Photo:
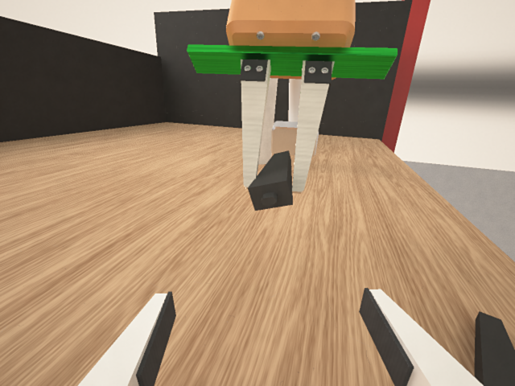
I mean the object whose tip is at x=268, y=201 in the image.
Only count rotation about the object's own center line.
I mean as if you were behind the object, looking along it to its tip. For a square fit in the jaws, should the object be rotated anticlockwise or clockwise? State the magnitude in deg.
Anticlockwise, 18 degrees
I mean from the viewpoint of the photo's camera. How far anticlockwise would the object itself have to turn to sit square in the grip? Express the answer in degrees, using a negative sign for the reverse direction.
-18
